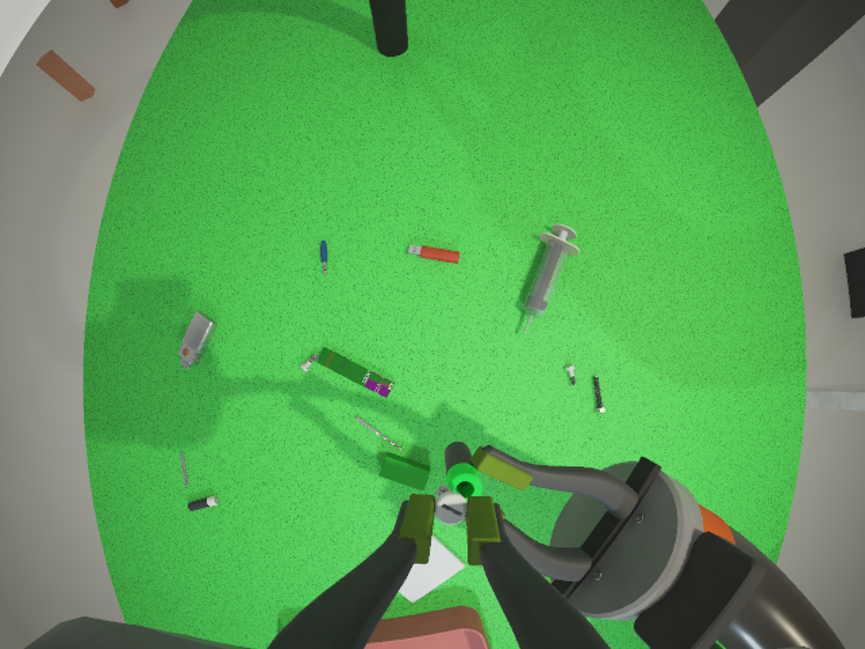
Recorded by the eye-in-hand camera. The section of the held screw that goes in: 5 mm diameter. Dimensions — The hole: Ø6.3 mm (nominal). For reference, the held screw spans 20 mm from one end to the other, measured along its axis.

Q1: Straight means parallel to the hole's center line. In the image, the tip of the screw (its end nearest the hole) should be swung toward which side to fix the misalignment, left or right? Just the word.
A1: right
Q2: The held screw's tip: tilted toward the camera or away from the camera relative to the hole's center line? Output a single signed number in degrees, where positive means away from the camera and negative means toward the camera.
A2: +5.8
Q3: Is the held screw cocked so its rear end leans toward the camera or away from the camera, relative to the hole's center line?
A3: toward
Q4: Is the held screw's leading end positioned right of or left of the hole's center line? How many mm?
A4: 7.2 mm left
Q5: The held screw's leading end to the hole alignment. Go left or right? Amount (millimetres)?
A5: 7.2 mm right
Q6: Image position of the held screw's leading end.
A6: (443, 492)
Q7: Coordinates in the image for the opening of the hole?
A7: (465, 489)
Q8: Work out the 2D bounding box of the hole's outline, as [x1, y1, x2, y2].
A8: [455, 481, 474, 498]
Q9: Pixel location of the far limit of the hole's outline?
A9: (466, 498)
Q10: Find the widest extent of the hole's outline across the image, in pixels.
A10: 19
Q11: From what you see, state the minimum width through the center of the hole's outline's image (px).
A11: 17
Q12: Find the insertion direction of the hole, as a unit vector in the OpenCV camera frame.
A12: [0.01, 0.06, 1.00]
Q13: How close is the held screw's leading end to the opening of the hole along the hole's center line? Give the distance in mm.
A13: 2.1 mm
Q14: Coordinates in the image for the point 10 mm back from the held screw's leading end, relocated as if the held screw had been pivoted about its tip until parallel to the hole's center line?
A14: (444, 504)
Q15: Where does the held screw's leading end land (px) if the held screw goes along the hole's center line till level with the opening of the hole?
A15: (443, 490)
